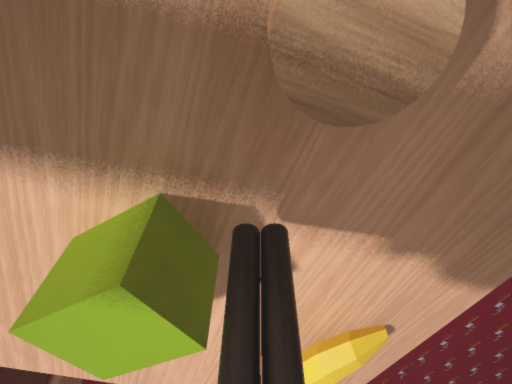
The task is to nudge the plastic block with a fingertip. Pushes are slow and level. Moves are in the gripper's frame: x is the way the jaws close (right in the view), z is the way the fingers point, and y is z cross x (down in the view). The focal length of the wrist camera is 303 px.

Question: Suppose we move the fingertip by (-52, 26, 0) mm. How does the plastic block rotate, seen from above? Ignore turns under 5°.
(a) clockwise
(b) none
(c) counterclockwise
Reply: b
